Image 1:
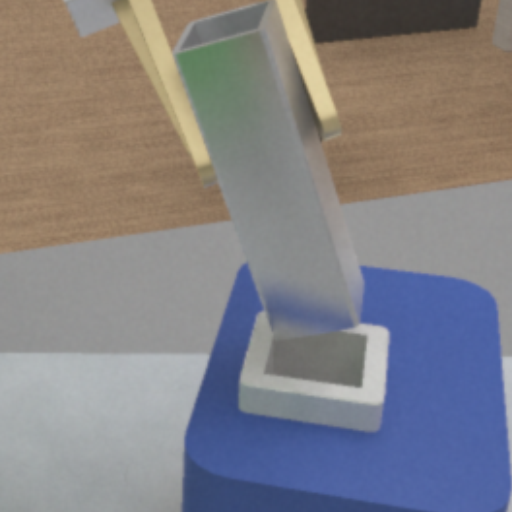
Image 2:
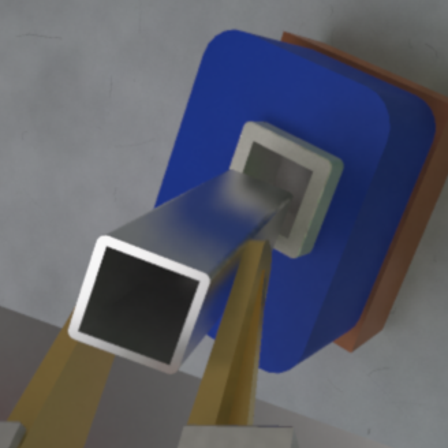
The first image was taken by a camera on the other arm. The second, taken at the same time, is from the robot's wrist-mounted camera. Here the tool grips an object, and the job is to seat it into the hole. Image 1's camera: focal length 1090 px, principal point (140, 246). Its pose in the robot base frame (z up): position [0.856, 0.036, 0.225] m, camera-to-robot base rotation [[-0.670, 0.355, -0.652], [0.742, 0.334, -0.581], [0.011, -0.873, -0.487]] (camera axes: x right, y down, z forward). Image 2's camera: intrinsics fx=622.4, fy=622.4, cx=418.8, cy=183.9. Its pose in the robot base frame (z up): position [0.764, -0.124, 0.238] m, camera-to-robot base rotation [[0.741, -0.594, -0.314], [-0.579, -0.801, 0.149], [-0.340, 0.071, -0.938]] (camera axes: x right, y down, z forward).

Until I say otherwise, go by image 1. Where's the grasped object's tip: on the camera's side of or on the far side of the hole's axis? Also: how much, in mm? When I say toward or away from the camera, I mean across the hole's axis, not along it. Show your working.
Image 1: leading end at (320, 310), hole at (317, 353)
Image 2: leading end at (249, 212), hole at (270, 189)
Let g be the gap along the axis, d the offset away from image 1's camera, and s the offset to the right in image 1
s ≈ -0.4 mm
In image 1 it looks 10.2 mm out along the axis: 0.83 g + 0.56 d = 10.2
In image 2 it looks 5.6 mm across the axis (down is positive): 0.87 d - 0.5 s = 5.6
Solving: g = 8.1 mm, d = 6.2 mm
=> 6.2 mm to the far side
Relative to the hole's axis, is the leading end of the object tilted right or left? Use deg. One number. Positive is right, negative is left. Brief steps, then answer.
Leading end at (320, 310)
50 mm back along its center line: (256, 119)
If it were straight, that would be at (341, 110)
The difference has a component of 83.9 px left
At about 4.73 px/mm, that's 83.9 / 4.73 = 17.7 mm
Its rear end leans asin(17.7 / 50) = 21° that way, so its leading end points right
=> 21
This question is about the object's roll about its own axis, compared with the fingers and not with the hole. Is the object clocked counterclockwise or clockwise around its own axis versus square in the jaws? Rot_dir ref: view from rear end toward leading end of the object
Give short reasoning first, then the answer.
Across its leading end, its midline runs from (279, 317) to (362, 302)
Square in the fingers, that would run from (280, 325) to (360, 294)
So it's rolled about 21° clockwise
=> Clockwise
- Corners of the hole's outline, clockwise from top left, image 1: (276, 322), (367, 335), (362, 388), (263, 373)
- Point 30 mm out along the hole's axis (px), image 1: (329, 240)
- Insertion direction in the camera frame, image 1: [-0.01, 0.87, 0.49]
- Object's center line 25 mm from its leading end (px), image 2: (222, 235)
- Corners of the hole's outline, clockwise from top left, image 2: (253, 140), (313, 171), (288, 238), (230, 206)
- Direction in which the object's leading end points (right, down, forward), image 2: [0.00, -0.18, 0.98]
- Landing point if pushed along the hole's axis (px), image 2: (265, 209)
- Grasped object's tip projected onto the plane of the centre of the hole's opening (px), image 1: (316, 338)
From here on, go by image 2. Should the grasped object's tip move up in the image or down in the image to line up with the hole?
Up
